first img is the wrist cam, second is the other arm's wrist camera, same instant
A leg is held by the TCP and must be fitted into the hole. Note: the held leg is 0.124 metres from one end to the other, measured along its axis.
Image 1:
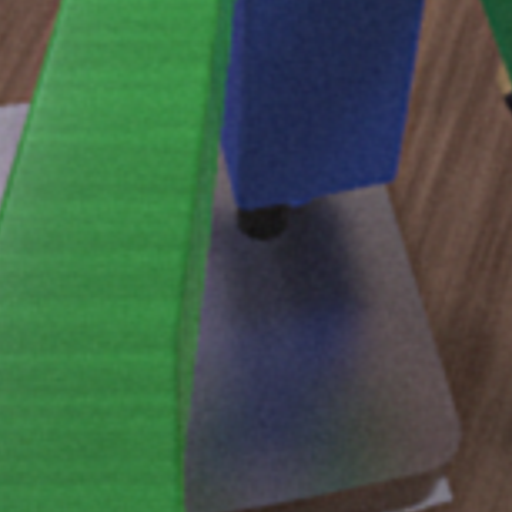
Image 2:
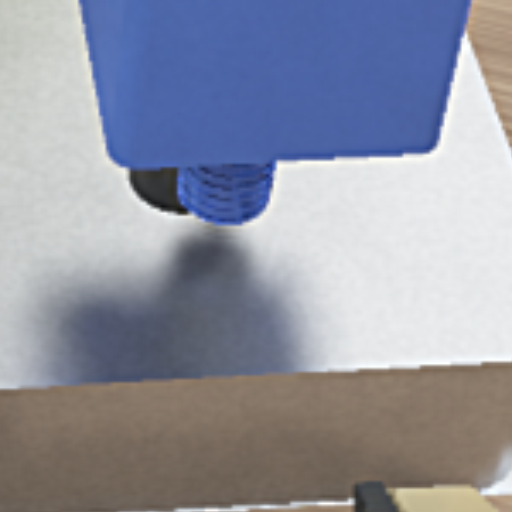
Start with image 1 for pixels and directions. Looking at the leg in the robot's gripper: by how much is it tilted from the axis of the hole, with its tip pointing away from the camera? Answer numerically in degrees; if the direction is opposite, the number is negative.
0.2

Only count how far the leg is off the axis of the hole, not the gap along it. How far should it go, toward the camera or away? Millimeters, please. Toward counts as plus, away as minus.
+4.1 mm
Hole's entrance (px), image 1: (262, 217)
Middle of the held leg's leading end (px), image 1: (294, 185)
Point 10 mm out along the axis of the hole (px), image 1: (264, 186)
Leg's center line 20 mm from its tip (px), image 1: (301, 117)
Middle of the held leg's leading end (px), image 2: (223, 192)
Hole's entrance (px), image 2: (178, 176)
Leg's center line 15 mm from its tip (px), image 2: (243, 63)
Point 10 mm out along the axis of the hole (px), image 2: (189, 95)
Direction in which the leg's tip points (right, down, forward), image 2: [-0.01, 0.73, 0.68]
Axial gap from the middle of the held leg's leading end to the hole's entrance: 4.2 mm
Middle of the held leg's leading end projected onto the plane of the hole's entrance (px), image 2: (218, 225)
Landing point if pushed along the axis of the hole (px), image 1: (293, 198)

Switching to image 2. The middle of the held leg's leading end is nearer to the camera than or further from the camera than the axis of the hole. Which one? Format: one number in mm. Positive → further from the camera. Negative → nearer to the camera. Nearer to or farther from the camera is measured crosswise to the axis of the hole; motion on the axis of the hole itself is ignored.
-4.9

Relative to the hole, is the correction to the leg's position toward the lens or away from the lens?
Away from the lens

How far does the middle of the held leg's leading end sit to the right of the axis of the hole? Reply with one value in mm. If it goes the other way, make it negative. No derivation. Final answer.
4.0

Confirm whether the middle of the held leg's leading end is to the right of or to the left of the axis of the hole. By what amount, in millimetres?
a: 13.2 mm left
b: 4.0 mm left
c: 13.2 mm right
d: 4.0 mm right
d
